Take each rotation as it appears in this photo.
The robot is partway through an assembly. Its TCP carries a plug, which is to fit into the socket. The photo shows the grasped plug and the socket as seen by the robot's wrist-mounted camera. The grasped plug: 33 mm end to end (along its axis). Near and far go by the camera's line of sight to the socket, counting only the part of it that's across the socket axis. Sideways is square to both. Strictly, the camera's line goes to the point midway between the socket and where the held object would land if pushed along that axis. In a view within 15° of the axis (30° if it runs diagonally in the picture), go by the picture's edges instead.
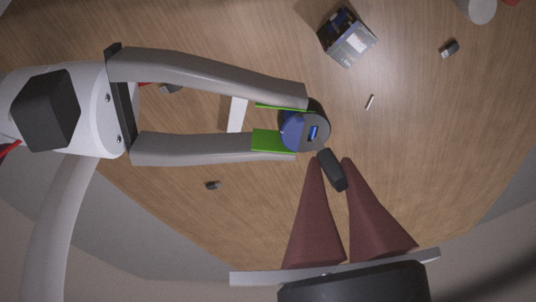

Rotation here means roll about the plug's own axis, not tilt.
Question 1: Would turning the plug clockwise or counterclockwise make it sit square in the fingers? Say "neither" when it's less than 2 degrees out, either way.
Clockwise
